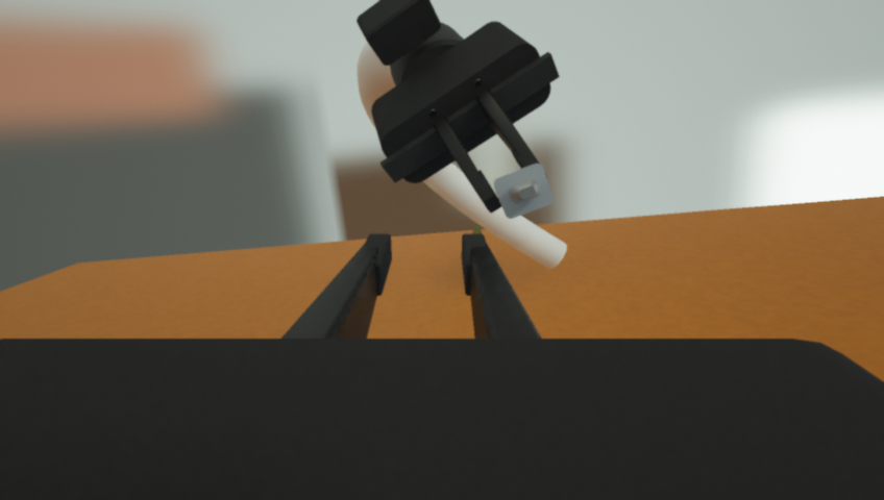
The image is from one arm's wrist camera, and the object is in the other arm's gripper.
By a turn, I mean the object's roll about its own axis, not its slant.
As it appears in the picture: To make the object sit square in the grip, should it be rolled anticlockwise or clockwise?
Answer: Anticlockwise
